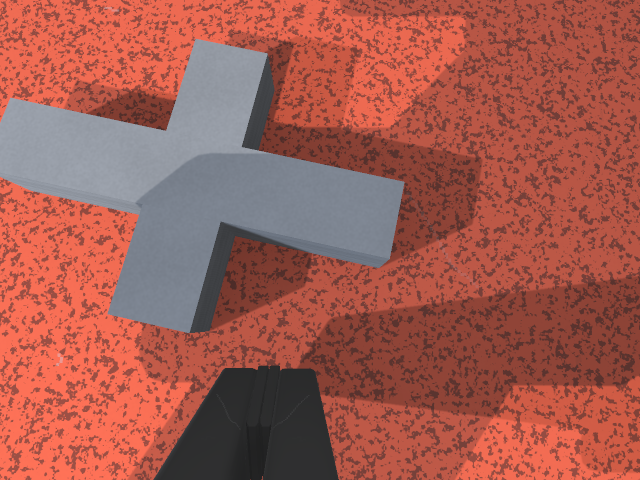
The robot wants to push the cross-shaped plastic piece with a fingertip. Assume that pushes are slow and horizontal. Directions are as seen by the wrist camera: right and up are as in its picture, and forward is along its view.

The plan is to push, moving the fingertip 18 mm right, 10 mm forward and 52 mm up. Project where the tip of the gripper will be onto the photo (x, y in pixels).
(352, 156)

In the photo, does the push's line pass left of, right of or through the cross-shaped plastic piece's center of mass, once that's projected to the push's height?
Right of it

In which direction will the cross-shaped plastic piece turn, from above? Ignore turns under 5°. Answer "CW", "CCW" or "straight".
CCW
